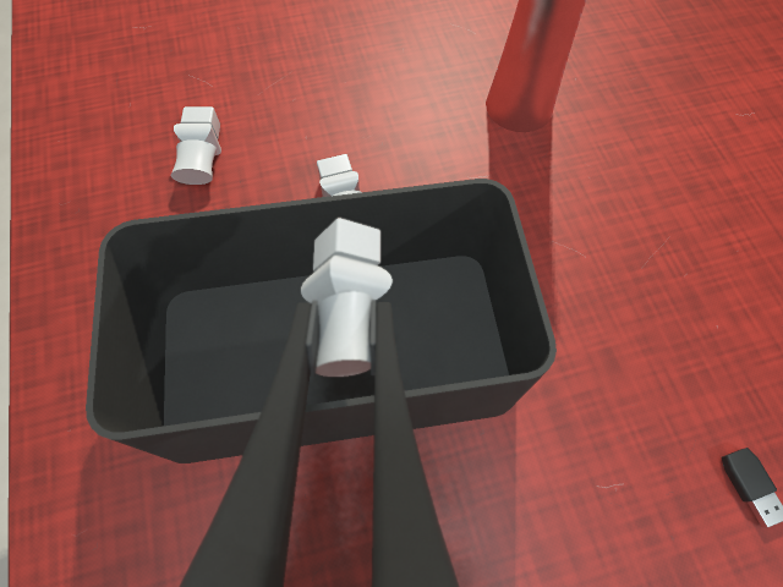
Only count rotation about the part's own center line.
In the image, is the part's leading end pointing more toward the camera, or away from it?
away

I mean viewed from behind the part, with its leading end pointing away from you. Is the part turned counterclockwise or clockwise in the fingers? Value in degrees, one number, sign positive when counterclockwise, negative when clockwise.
-31

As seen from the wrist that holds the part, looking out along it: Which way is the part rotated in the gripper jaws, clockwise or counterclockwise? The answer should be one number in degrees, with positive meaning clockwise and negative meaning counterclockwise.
31
